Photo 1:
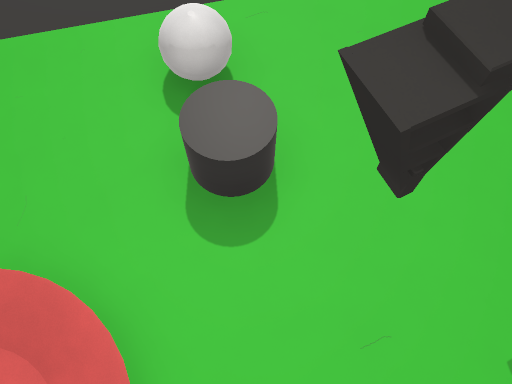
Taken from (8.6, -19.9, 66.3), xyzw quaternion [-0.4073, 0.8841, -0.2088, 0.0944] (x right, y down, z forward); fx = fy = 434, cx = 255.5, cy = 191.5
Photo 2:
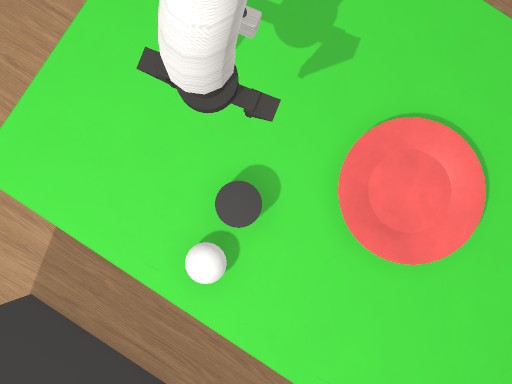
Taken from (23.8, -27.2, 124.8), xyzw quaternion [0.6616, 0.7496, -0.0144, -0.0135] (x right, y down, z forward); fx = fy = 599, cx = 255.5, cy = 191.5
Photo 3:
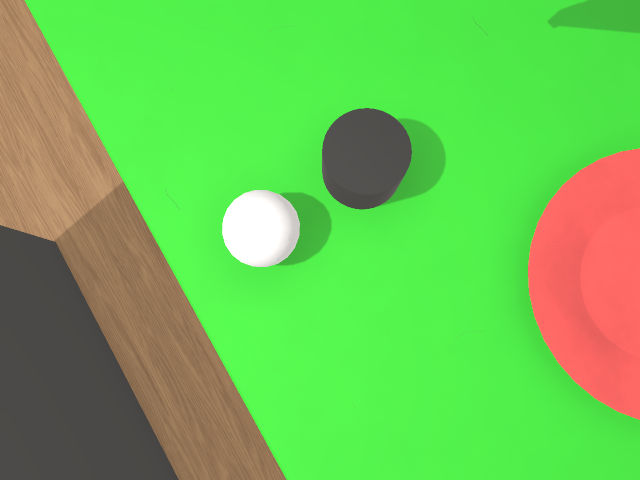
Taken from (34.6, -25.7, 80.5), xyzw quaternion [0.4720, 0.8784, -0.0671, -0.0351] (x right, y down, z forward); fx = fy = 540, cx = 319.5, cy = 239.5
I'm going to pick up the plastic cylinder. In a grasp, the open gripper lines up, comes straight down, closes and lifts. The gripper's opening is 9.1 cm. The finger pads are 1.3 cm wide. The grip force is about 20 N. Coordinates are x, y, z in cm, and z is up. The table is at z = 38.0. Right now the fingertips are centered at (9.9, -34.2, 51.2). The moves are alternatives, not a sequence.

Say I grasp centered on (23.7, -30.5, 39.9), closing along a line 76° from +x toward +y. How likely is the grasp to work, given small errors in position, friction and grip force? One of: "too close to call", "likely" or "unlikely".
likely

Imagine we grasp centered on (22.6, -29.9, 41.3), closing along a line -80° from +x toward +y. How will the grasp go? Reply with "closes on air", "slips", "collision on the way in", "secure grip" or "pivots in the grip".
secure grip

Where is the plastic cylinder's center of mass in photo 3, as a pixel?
(364, 161)

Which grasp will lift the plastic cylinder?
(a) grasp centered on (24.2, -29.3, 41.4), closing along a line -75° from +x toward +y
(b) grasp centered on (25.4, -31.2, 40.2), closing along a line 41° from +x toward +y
(a)

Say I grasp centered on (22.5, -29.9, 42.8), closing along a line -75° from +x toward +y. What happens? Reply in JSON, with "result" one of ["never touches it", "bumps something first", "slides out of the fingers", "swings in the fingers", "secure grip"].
{"result": "secure grip"}

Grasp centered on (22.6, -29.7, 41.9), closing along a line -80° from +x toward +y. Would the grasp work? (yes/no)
yes

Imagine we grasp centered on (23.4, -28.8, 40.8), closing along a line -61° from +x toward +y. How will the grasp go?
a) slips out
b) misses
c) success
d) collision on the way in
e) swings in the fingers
c

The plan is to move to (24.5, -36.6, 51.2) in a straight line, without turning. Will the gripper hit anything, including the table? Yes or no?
No
